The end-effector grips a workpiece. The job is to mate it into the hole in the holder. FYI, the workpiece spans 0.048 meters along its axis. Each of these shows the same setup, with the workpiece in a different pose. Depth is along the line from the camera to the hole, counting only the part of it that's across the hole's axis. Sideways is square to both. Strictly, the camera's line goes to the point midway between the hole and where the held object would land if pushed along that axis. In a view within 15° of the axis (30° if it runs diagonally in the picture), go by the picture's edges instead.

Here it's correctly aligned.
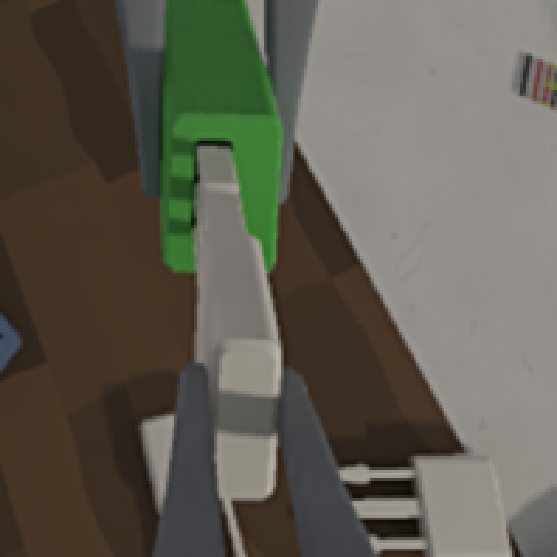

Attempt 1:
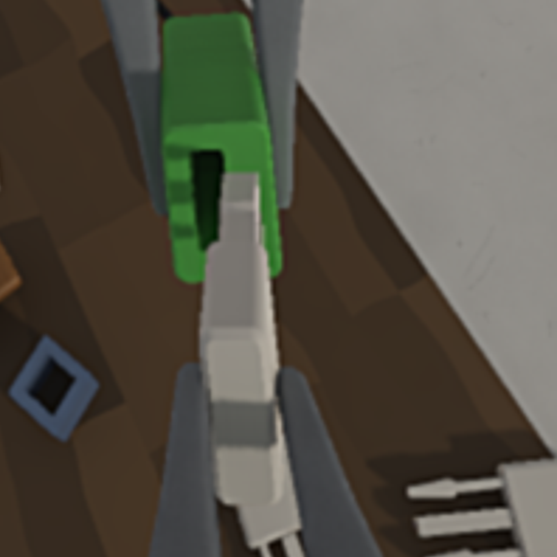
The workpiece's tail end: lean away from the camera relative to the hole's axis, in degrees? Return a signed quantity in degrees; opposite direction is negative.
-4.9
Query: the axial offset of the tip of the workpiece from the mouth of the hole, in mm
8 mm

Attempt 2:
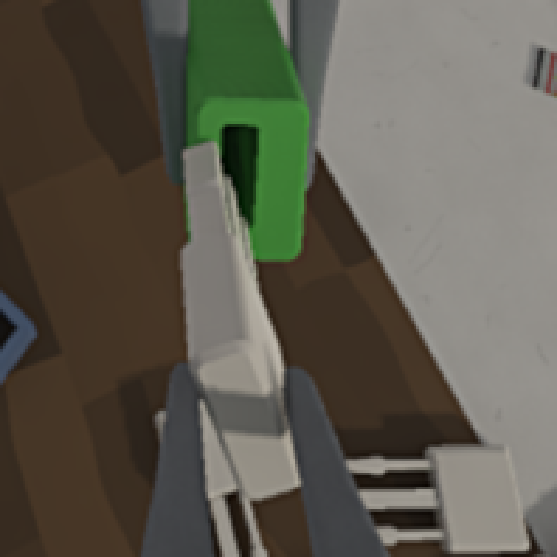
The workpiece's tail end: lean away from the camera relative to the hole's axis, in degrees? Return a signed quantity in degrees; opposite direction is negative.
1.1
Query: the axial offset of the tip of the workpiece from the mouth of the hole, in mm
0 mm

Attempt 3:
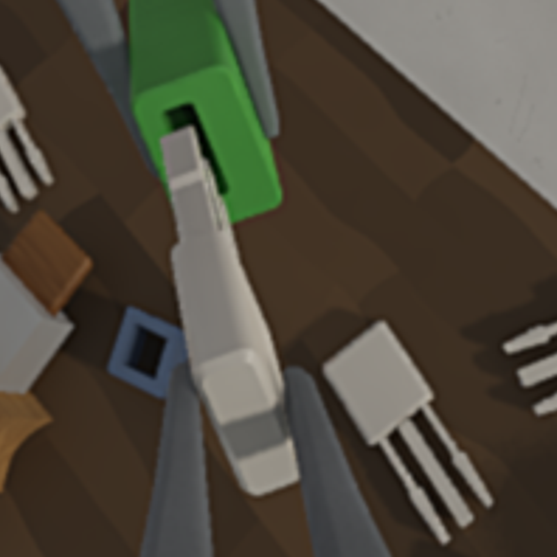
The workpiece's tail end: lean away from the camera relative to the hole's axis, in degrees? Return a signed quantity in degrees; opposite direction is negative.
5.9
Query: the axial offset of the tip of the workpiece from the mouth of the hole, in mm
10 mm

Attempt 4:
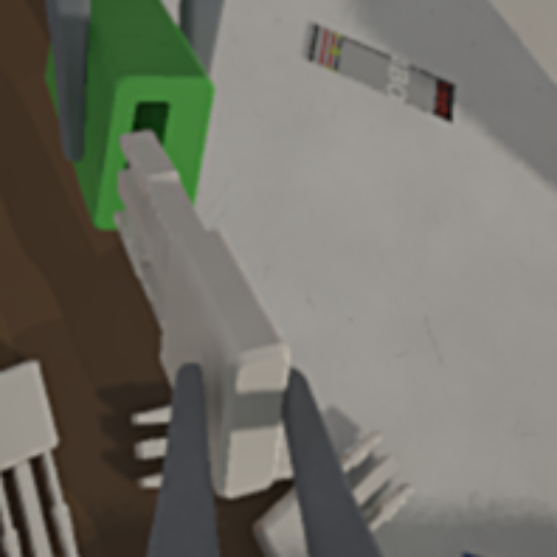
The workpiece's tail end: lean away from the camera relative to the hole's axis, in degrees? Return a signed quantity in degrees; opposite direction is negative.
5.6
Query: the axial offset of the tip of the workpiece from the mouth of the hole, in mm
9 mm

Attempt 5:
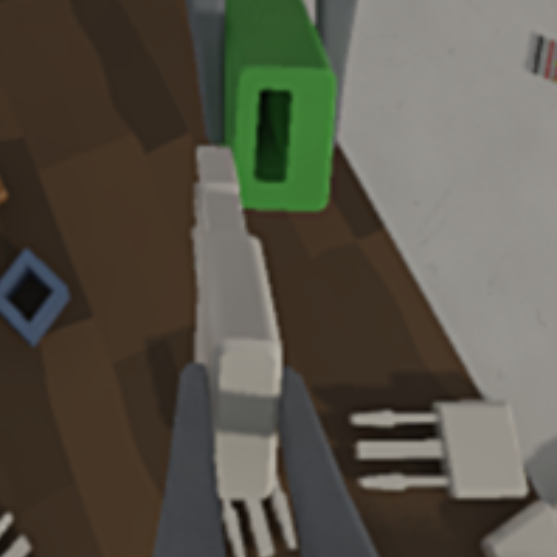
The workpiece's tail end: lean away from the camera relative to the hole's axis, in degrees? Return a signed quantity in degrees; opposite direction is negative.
0.0
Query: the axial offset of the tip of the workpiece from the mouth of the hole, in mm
23 mm
